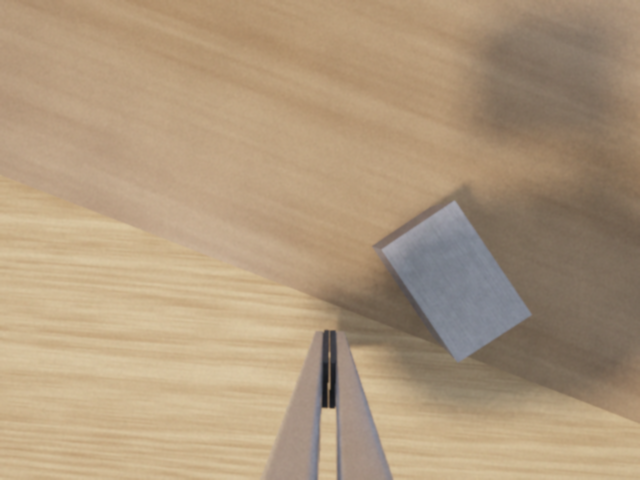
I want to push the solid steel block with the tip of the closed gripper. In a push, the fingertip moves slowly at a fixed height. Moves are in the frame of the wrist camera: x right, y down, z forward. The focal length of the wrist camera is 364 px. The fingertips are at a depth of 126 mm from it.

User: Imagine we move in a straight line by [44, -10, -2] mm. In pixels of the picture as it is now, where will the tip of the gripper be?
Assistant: [459, 323]

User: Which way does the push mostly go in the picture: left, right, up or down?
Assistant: right

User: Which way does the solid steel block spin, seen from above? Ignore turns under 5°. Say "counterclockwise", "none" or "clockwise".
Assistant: counterclockwise
